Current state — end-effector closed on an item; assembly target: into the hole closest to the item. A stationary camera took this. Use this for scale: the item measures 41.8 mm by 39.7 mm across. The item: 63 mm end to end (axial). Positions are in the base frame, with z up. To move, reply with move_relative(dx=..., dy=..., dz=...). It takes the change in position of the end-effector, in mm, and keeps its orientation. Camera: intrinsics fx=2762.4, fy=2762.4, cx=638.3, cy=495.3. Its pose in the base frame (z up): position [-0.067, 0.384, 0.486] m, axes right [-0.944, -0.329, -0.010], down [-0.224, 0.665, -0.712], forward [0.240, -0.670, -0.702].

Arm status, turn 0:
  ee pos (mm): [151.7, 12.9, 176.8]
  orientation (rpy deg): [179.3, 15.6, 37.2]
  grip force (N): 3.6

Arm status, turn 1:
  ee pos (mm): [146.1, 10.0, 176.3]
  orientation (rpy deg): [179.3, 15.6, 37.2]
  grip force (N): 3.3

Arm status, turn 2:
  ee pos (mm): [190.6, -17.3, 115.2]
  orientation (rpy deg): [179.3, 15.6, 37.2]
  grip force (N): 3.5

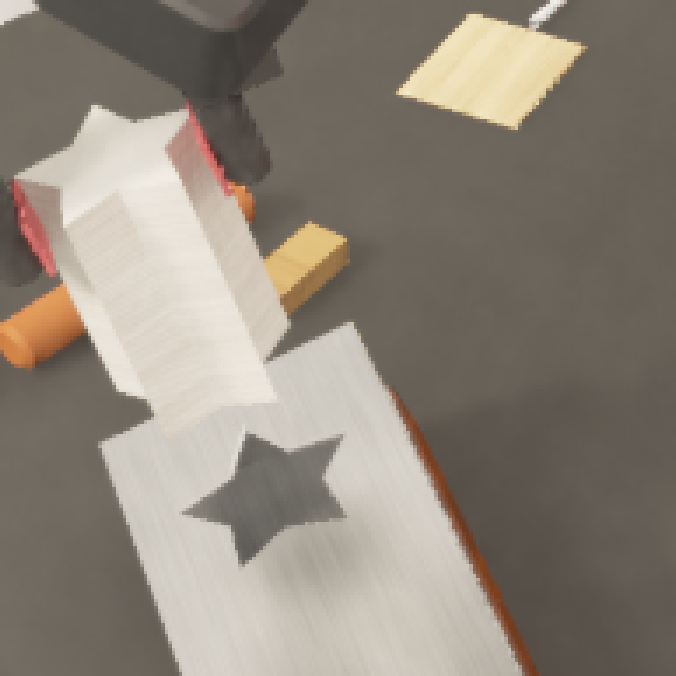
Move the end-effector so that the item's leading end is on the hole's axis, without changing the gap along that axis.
move_relative(dx=-4.4, dy=6.0, dz=-0.2)

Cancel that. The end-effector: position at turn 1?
[146.1, 10.0, 176.3]

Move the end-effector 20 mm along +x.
move_relative(dx=20.0, dy=0.0, dz=0.0)
